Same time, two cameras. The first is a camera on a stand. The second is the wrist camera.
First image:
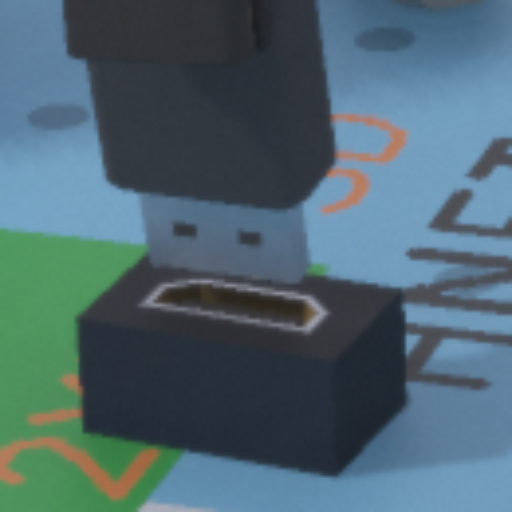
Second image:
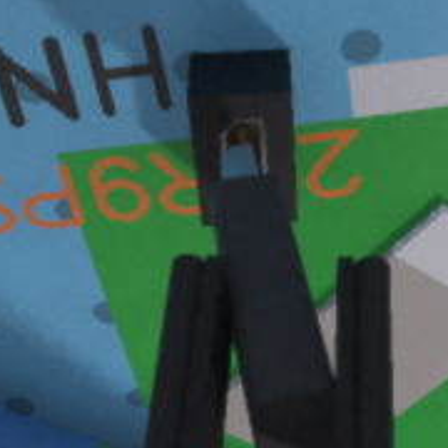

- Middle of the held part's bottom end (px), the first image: (234, 262)
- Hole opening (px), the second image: (244, 162)
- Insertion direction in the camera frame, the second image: [-0.09, -0.53, 0.85]
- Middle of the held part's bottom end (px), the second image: (238, 182)
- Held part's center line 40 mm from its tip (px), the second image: (290, 404)

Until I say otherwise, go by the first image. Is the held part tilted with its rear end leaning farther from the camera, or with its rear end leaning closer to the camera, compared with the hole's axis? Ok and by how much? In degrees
Closer, 7°

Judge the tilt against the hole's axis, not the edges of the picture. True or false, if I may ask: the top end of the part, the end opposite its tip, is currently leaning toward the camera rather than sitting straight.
True
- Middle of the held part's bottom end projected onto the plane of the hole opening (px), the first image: (236, 297)
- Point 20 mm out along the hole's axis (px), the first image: (230, 88)
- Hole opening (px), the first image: (239, 303)

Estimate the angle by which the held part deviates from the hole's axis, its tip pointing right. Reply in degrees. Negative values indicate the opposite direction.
5

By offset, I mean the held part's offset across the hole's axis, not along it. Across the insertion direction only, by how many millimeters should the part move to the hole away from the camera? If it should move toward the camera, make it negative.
-1.2 mm

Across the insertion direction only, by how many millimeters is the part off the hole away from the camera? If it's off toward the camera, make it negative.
+1.2 mm
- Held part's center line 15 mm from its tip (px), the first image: (212, 112)
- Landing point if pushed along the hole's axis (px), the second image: (238, 167)
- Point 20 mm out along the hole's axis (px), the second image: (245, 259)

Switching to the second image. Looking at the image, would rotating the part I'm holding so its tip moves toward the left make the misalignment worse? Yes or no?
Yes

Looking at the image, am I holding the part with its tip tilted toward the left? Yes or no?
Yes
